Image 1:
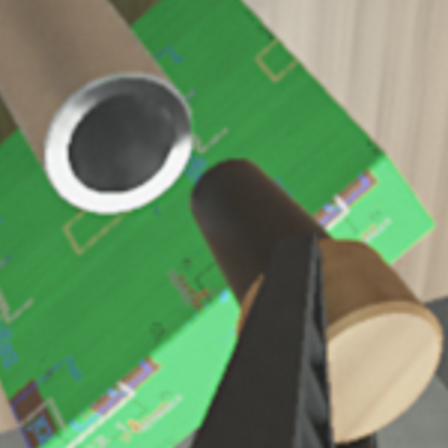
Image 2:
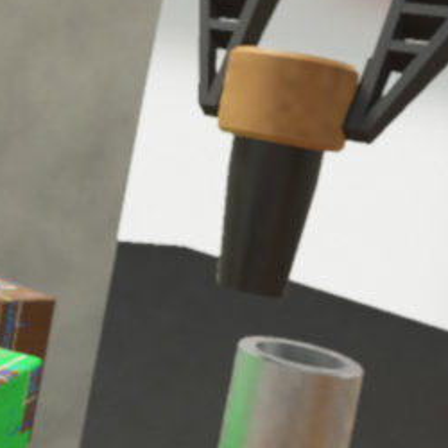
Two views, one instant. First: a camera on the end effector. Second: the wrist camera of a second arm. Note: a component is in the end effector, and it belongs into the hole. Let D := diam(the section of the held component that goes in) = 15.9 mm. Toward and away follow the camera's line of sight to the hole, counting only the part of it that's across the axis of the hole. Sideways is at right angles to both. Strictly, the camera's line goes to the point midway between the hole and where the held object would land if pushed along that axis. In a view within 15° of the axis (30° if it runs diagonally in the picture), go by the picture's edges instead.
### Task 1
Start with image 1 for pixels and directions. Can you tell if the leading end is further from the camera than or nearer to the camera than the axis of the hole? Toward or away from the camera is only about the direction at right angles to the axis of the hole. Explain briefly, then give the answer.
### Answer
Image 1: leading end at x=227, y=194, hole at x=121, y=146
Image 2: leading end at x=250, y=288, hole at x=300, y=354
Let g be the gap along the axis, d the offset away from image 1's camera, and s the offset to the right in image 1
s ≈ 8.3 mm
In image 1 it looks 13.5 mm out along the axis: 0.61 g + 0.79 d - 0.03 s = 13.5
In image 2 it looks 9.1 mm out along the axis: 0.98 g + 0.03 d - 0.2 s = 9.1
Solving: g = 10.7 mm, d = 9.1 mm
=> further
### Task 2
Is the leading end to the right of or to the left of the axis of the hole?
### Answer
right
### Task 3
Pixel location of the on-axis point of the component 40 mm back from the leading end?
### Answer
x=363, y=375
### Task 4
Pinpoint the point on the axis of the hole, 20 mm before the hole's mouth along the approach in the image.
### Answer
x=175, y=226
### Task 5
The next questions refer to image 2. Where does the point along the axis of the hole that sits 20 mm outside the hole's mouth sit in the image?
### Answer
x=322, y=245
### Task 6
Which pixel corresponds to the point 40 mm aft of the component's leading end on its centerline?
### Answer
x=294, y=62
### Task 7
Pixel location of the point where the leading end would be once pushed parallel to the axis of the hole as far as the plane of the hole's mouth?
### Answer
x=239, y=347
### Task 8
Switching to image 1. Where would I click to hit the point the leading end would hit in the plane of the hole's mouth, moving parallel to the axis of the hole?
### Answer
x=198, y=154
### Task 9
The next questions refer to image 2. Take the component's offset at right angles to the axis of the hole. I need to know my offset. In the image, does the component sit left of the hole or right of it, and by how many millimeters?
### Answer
Left of it, 10.7 mm
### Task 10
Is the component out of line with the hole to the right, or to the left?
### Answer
left
